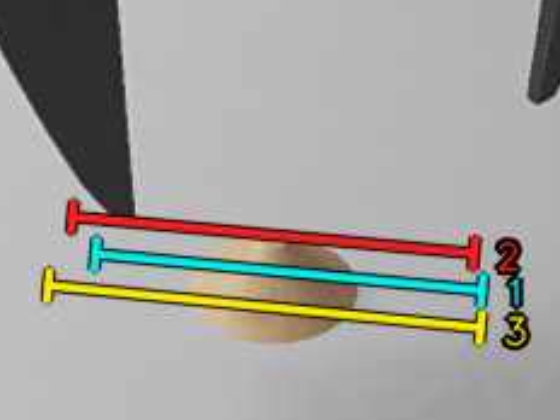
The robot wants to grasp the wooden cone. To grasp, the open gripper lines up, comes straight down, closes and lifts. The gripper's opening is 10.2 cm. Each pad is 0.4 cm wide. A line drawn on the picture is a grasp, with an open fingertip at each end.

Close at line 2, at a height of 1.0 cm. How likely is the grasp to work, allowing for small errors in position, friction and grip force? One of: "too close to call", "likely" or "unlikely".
unlikely
